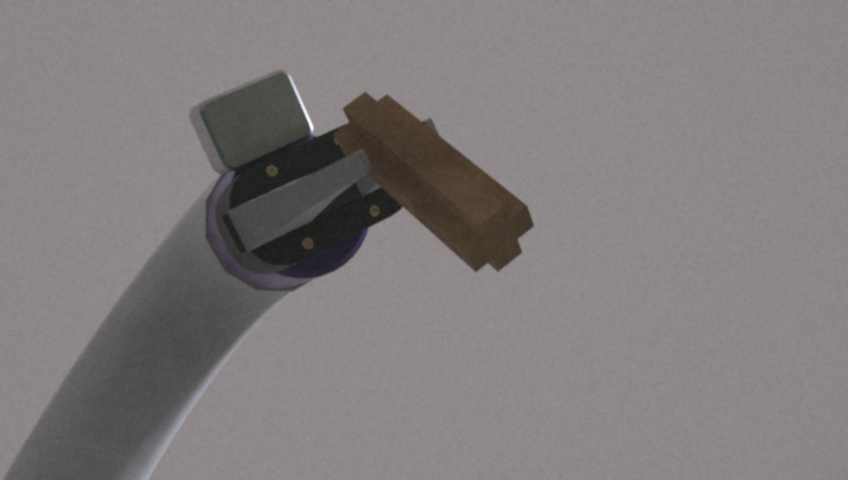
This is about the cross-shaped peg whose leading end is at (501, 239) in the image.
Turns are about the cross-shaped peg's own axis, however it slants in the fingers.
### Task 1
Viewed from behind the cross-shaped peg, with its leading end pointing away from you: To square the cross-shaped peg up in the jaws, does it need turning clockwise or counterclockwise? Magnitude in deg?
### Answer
Counterclockwise, 15°
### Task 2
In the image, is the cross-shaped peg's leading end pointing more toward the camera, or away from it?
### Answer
Toward
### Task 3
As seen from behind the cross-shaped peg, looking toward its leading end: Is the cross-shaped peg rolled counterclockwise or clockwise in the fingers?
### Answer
Clockwise
